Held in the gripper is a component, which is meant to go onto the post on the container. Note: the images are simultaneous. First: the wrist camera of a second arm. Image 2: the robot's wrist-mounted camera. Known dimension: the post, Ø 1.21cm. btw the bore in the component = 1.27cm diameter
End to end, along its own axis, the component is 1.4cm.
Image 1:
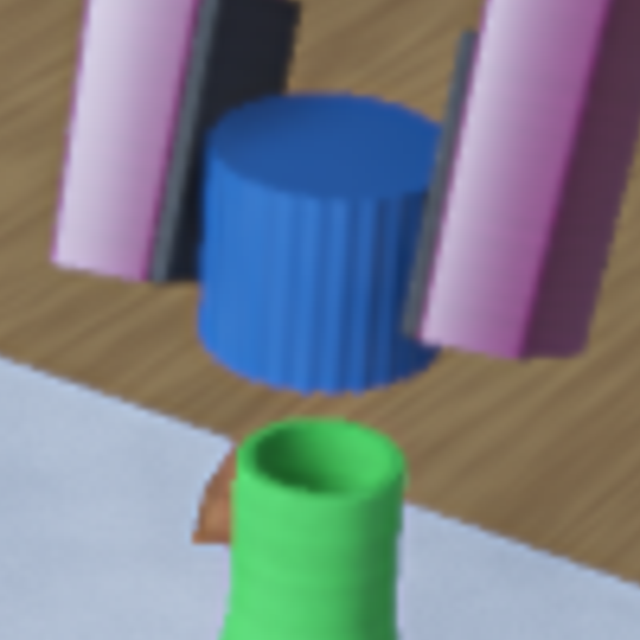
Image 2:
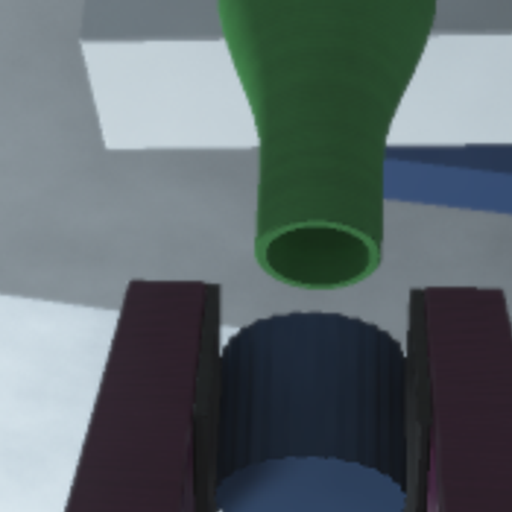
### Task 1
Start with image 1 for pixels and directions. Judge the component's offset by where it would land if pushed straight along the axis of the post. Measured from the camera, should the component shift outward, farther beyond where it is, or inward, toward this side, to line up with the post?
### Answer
Outward
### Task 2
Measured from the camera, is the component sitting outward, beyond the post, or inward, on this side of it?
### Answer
Inward
